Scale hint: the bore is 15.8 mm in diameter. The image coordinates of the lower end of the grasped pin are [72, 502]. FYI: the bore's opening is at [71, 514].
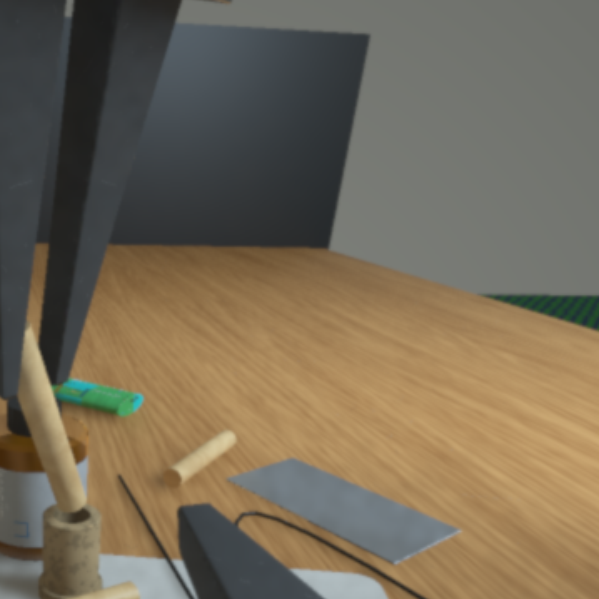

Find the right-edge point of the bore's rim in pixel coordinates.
[90, 514]
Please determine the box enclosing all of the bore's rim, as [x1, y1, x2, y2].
[52, 505, 90, 523]
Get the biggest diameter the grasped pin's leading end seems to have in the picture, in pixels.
30 px
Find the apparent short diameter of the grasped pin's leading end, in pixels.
19 px
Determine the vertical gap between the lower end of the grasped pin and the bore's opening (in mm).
5.7 mm
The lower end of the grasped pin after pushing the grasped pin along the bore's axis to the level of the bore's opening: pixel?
[71, 514]
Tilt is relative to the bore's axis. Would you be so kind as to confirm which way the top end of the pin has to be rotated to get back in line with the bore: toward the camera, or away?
Away
